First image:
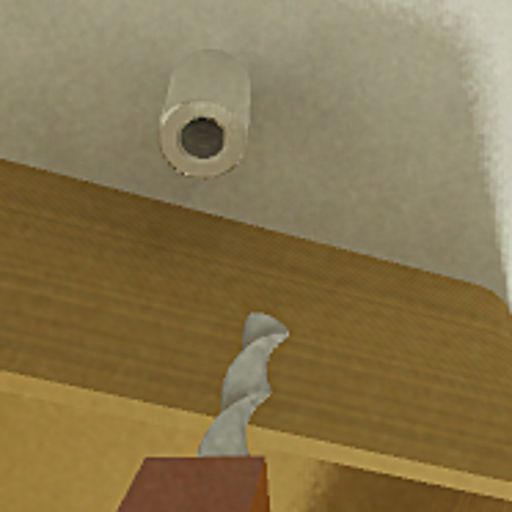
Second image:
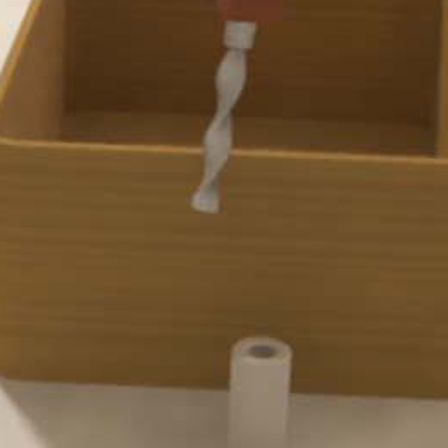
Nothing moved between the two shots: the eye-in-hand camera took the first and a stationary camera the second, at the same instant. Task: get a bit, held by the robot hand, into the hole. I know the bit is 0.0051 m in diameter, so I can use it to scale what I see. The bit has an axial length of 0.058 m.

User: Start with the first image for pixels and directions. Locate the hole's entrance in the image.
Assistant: (202, 140)
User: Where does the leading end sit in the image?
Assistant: (268, 325)
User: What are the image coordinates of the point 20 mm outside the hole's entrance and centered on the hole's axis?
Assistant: (192, 205)
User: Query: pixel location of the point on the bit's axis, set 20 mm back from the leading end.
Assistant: (237, 418)
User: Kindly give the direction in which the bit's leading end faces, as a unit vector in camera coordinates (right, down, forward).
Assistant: [-0.01, -0.38, 0.93]
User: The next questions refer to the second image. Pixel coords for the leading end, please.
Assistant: (203, 208)
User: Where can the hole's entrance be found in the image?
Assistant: (261, 349)
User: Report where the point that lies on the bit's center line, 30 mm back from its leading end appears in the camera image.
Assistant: (234, 57)
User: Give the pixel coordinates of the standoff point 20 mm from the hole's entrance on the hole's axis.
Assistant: (267, 253)
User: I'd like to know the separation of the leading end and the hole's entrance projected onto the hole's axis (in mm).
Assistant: 23.7 mm
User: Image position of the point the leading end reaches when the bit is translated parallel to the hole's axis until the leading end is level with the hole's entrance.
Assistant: (199, 320)
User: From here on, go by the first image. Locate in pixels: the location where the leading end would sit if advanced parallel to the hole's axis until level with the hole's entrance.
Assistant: (270, 235)
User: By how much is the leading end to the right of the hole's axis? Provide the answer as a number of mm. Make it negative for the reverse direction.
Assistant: 9.5
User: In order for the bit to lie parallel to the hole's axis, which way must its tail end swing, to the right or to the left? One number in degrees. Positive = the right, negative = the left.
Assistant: 8
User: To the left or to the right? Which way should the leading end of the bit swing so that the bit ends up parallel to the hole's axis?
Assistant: left
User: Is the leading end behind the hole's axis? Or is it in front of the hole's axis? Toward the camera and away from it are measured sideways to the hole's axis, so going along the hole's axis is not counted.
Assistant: behind
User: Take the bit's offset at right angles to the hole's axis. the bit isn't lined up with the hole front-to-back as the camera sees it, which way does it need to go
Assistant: forward, toward the camera
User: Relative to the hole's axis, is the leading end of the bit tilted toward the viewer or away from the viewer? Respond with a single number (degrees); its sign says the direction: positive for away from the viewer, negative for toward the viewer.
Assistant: 1
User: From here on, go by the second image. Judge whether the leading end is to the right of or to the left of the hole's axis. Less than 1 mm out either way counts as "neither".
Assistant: left
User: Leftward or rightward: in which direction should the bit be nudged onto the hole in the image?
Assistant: Rightward
